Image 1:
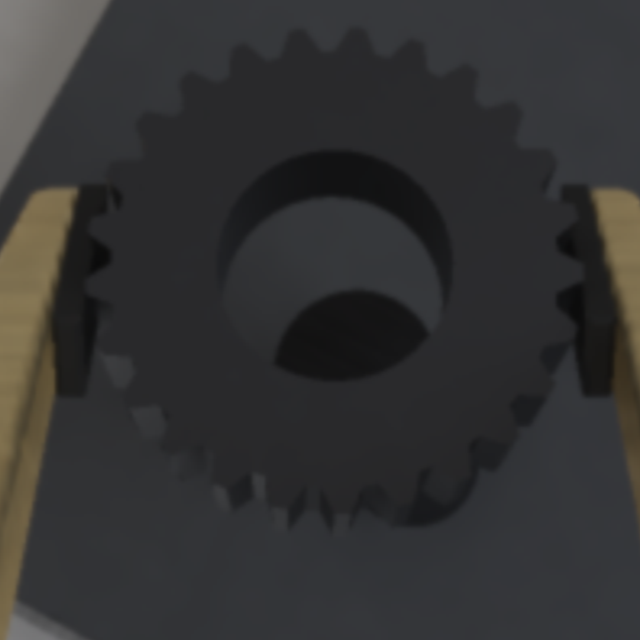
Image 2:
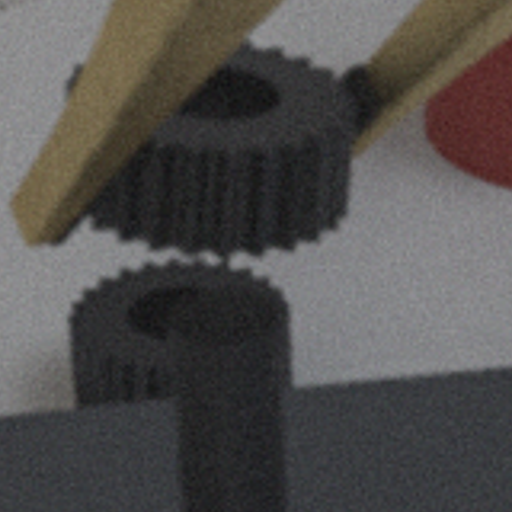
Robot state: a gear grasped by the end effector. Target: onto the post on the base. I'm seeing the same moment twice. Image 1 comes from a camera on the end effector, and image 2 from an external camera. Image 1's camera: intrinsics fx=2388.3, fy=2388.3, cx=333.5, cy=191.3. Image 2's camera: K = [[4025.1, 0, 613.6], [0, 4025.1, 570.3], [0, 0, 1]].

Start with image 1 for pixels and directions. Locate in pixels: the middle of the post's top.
(355, 371)
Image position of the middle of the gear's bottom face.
(332, 304)
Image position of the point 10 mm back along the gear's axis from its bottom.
(334, 267)
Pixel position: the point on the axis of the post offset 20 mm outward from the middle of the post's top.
(315, 309)
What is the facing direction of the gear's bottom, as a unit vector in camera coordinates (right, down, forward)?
[-0.01, 0.25, 0.97]
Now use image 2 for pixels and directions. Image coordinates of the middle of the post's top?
(223, 316)
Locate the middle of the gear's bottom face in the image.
(206, 197)
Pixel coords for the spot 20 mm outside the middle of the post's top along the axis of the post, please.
(212, 132)
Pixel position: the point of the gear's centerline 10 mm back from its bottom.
(212, 99)
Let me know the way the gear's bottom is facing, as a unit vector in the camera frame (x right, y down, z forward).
[-0.11, 0.86, 0.49]
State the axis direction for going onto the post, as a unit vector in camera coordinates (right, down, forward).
[-0.01, 0.82, 0.57]
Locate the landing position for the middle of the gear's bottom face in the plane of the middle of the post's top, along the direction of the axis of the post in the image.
(212, 308)
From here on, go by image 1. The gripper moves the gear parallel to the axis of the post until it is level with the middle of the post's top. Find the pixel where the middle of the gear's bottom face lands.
(355, 342)
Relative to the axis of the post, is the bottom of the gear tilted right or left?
Left
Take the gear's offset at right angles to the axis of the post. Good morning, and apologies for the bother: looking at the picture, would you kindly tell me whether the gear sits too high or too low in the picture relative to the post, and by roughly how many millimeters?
Too high, by 1.9 mm
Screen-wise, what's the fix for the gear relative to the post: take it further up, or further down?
Take it further down on the screen.
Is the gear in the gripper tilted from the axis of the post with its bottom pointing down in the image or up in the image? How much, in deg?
0°
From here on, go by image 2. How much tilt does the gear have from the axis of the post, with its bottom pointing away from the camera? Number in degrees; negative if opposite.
-4
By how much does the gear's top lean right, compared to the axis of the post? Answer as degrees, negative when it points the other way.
6
